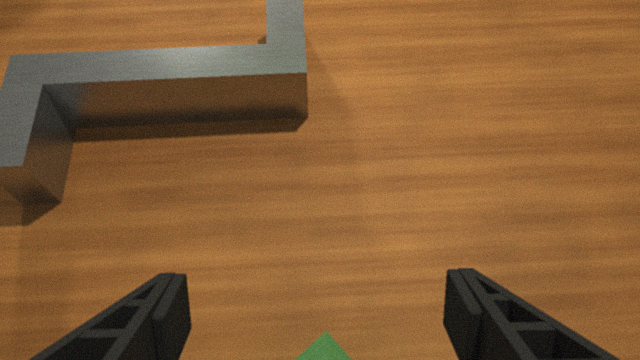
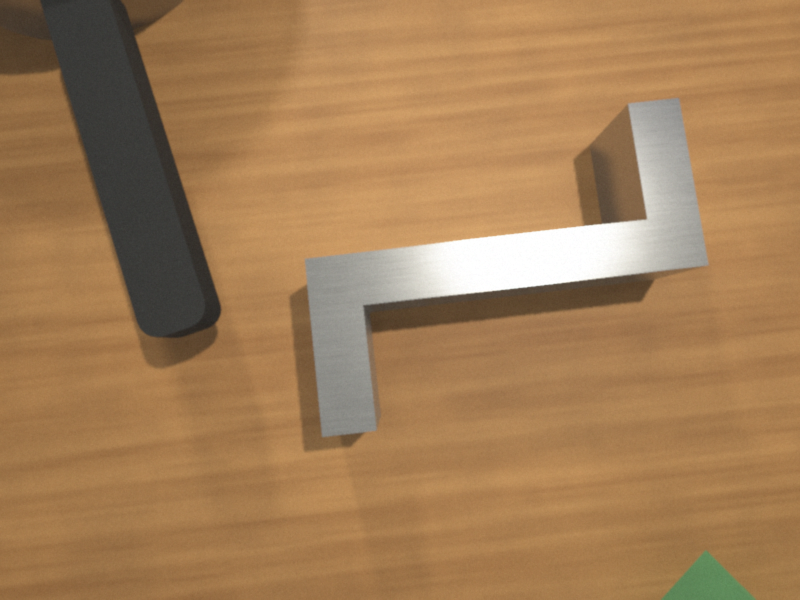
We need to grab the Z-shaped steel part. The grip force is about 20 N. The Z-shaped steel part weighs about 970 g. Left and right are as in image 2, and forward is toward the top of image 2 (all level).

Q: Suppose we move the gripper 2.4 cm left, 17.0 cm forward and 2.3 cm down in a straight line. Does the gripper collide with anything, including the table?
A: No
